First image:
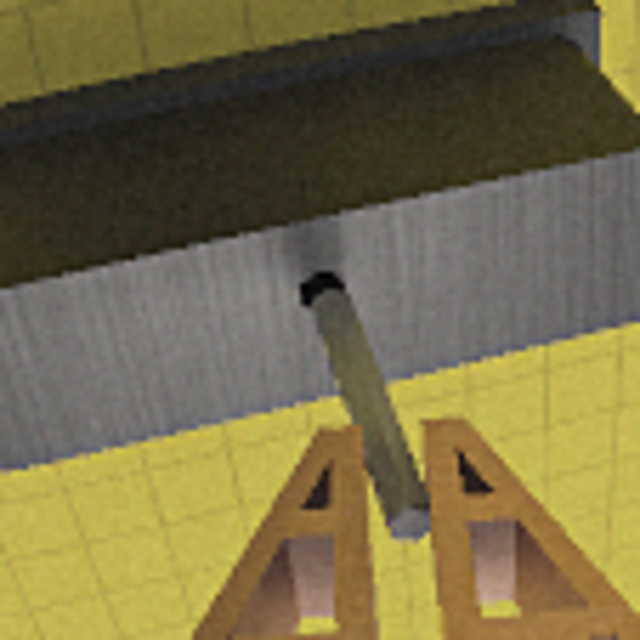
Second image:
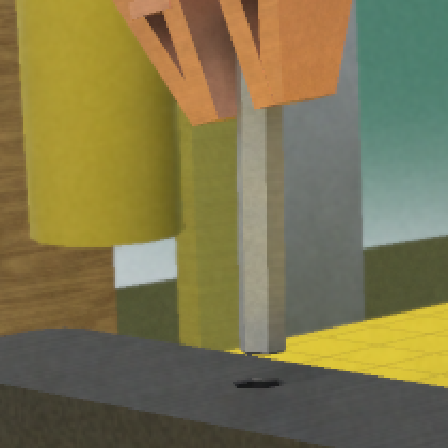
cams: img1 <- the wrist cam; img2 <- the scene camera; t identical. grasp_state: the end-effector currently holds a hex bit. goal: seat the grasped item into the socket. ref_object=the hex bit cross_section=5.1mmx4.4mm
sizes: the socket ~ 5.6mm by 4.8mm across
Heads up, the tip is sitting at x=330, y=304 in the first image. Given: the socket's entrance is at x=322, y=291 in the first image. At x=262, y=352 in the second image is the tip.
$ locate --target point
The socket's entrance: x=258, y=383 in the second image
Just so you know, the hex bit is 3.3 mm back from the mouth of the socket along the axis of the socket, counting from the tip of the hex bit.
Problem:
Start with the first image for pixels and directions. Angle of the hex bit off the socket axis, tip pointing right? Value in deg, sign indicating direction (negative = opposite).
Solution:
1
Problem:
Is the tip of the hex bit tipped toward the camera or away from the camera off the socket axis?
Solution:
away
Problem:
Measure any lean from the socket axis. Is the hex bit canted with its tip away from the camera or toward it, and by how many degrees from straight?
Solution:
Tip away from the camera, 4°
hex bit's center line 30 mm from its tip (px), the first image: x=395, y=477
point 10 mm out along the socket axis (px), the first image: x=343, y=344
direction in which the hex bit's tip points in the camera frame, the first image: [-0.25, -0.55, 0.79]
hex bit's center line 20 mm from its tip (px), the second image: x=260, y=165
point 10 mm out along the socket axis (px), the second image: x=255, y=291
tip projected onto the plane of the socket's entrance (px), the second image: x=263, y=382
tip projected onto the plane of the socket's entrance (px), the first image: x=323, y=287
